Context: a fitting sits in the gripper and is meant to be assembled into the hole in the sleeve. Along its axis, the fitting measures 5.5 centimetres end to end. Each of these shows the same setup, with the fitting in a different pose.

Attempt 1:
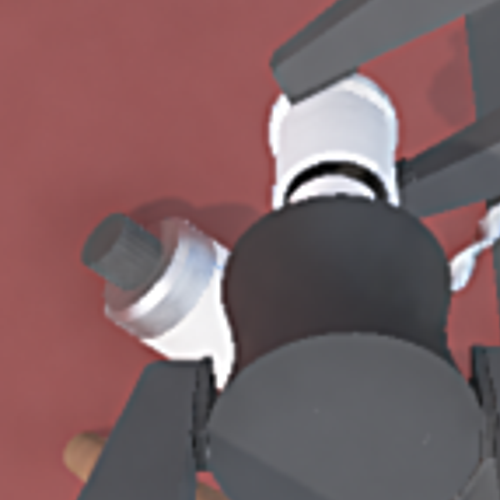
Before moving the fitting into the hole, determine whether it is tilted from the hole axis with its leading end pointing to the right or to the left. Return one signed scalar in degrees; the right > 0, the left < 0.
-1
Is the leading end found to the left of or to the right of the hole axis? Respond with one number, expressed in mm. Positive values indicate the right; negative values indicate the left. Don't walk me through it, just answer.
-0.7
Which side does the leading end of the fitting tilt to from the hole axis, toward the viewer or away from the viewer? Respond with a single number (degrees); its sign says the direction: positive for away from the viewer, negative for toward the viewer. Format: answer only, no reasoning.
3
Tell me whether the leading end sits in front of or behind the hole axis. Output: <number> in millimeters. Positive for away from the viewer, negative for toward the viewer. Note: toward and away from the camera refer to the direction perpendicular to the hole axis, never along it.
-5.4
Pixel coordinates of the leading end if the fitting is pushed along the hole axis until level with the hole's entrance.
(331, 179)
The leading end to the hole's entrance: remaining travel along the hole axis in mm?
11.3 mm

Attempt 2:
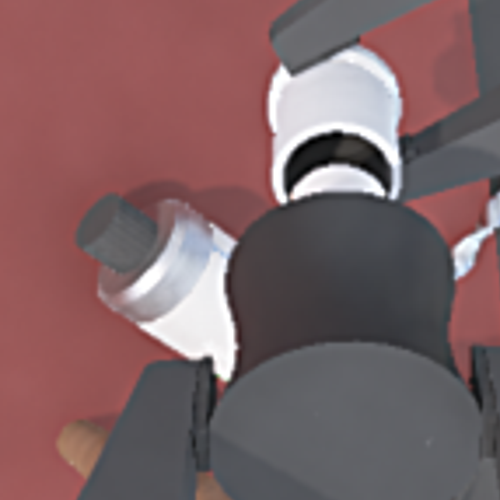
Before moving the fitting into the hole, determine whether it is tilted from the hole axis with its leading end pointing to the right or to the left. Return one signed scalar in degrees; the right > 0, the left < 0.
0
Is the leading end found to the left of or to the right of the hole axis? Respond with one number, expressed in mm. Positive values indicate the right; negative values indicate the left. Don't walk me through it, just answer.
0.0
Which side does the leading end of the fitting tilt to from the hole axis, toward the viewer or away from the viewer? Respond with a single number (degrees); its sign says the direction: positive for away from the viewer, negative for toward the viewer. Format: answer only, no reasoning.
0
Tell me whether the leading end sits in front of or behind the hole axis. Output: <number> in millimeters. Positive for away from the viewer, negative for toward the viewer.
0.0
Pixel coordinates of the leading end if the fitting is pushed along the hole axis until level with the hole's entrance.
(337, 179)
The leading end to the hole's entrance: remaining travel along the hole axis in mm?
7.9 mm

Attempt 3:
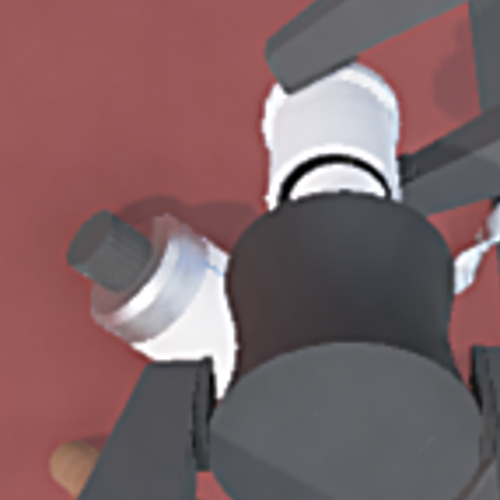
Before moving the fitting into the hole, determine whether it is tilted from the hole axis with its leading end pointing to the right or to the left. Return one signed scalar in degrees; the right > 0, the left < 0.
0
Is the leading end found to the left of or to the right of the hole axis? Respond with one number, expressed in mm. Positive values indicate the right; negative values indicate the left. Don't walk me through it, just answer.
0.6
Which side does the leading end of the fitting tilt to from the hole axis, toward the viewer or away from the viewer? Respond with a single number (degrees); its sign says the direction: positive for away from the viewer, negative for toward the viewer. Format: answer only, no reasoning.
0
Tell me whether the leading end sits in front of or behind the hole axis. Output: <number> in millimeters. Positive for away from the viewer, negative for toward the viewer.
-0.4
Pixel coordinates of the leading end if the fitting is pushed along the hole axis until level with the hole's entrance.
(338, 200)
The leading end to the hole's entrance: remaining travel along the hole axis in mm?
1.0 mm

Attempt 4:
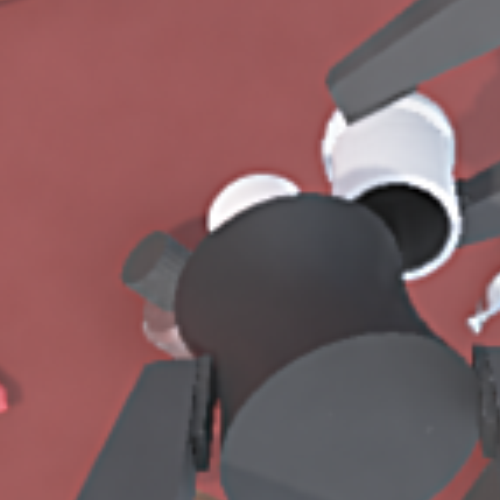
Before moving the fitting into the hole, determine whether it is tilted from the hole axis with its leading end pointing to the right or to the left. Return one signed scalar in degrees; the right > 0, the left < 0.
-16
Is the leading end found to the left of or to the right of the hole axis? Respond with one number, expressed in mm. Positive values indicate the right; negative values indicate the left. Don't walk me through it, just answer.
-23.2
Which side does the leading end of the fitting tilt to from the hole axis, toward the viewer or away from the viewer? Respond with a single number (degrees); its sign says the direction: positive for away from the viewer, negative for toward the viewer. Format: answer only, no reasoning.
1
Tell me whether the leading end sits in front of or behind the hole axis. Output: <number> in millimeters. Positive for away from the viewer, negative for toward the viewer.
-4.9
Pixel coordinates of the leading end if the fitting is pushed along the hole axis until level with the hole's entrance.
(258, 203)
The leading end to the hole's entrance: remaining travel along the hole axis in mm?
3.2 mm

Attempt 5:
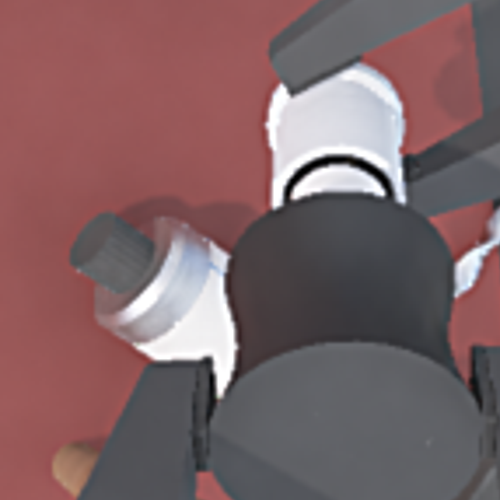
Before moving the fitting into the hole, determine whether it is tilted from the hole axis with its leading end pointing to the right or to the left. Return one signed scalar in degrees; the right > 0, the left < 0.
0
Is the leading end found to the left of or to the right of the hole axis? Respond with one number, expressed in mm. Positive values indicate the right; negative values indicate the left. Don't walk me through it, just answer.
-0.1
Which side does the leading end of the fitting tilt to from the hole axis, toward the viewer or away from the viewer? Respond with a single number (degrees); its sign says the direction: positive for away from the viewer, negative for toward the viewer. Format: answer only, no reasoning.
0
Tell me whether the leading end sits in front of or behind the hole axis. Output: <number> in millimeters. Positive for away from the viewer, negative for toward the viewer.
0.0
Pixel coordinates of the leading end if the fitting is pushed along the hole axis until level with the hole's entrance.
(338, 203)
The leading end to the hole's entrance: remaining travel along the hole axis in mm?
0.4 mm

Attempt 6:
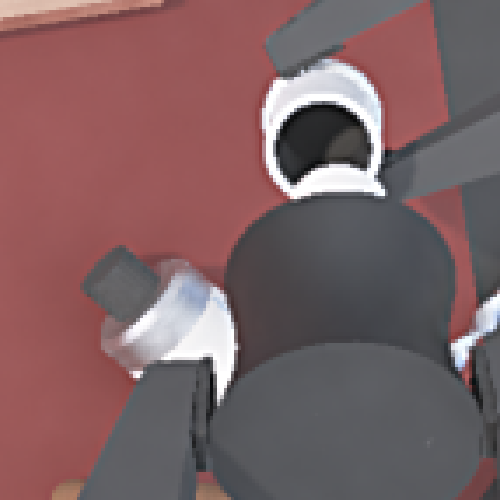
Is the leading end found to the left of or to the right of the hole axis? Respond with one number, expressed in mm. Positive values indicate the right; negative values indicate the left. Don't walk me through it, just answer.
2.3
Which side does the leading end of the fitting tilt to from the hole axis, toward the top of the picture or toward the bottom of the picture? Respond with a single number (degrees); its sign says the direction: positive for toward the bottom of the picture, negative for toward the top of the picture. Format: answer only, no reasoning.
-16
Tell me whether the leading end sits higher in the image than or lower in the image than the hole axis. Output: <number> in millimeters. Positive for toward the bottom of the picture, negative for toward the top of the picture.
1.4
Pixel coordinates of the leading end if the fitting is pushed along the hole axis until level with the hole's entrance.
(335, 157)
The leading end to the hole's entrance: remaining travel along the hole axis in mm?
Unclear from nearly end-on: about 13 to 35 mm. A look from the side would help.
